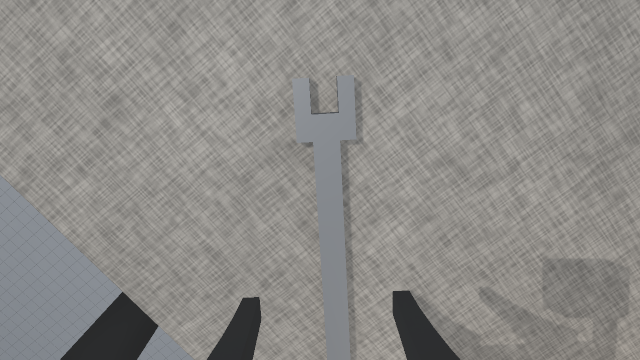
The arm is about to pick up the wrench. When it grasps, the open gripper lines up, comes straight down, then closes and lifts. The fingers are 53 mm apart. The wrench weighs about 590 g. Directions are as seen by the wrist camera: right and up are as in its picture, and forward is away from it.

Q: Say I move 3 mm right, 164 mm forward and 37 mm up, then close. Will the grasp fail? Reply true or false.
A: false

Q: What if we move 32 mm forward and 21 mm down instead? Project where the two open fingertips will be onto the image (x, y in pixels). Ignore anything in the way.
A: (270, 330) and (380, 325)

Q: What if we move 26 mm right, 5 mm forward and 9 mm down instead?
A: (326, 324) and (454, 318)
